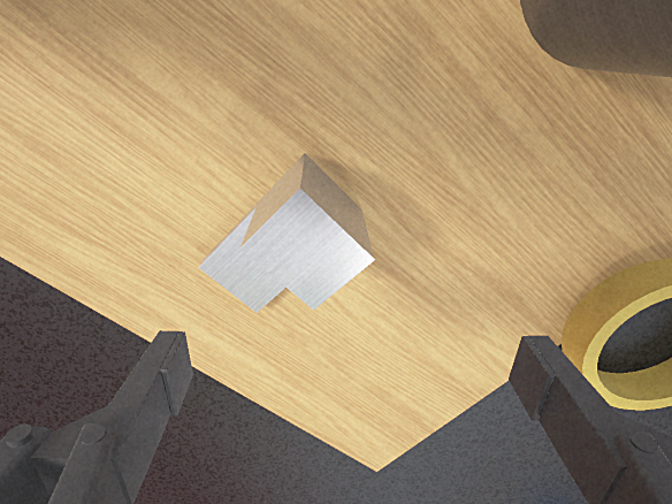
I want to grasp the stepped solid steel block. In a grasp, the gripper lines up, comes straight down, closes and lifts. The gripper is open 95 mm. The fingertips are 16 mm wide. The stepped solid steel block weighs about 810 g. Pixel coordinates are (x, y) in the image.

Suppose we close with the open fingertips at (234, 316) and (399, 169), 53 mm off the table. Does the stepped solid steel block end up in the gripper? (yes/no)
yes
